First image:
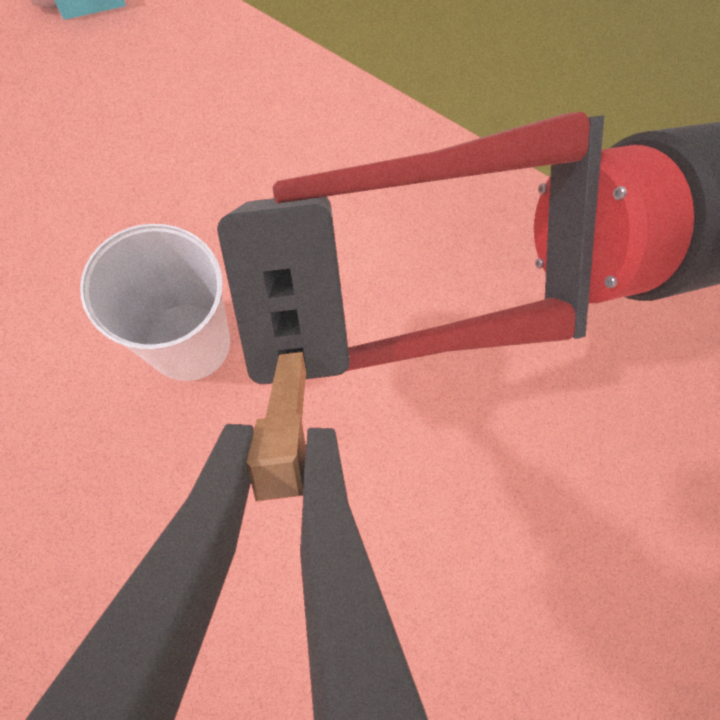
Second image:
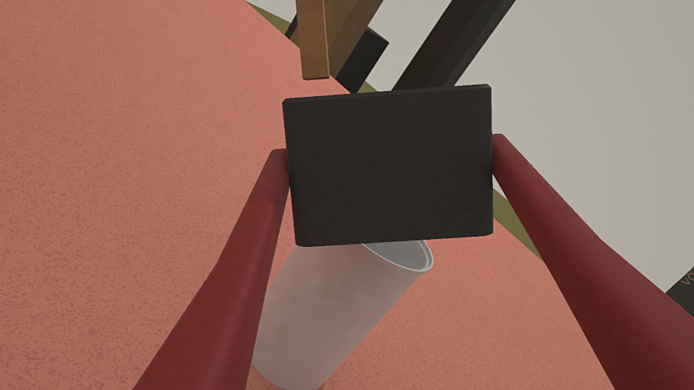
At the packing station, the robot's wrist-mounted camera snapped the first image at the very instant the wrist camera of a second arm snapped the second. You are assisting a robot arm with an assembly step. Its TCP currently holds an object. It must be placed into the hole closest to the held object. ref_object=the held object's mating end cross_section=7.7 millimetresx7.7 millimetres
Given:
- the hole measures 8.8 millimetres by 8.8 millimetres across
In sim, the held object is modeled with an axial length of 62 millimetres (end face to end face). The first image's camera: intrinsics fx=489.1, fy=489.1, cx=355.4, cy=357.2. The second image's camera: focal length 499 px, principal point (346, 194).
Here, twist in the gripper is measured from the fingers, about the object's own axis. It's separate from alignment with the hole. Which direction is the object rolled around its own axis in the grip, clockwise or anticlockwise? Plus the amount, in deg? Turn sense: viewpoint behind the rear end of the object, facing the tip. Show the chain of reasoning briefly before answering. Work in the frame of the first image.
Across its tip, its midline runs from (282, 364) to (303, 362)
Square in the fingers, that would run from (282, 363) to (303, 364)
So it's rolled about 11° anticlockwise
Final answer: 11° anticlockwise
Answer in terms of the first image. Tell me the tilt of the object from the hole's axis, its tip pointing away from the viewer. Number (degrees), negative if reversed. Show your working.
If it were straight, the object would be seen about 24° from end-on
It's seen about 24° from end-on
Its rear end leans 24 - 24 = 0°
Final answer: 0
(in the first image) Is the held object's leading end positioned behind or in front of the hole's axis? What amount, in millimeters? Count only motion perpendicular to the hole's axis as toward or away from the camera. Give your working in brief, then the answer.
The first image: tip at (292, 363), hole at (292, 360)
The second image: tip at (316, 79), hole at (315, 96)
Let g be the gap along the axis, d the offset away from the first image's camera, and s the offset to the right in the first image
s ≈ 0.4 mm
In the first image it looks 0.9 mm out along the axis: 0.4 g + 0.92 d = 0.9
In the second image it looks 4.9 mm out along the axis: 1.0 g = 4.9
Solving: g = 4.9 mm, d = -1.2 mm
Final answer: 1.2 mm in front
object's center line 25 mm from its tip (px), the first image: (287, 399)
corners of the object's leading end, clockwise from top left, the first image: (280, 355), (301, 353), (304, 371), (284, 374)
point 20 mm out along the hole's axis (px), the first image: (287, 386)
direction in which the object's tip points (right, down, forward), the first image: [-0.06, -0.39, 0.92]
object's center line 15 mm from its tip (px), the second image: (312, 27)
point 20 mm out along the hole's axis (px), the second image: (309, 27)
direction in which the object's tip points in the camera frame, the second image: [0.07, 0.98, 0.20]
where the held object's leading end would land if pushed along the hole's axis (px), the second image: (318, 95)
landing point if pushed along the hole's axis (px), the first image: (293, 357)
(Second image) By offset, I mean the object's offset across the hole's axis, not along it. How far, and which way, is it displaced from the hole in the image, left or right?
0.9 mm right
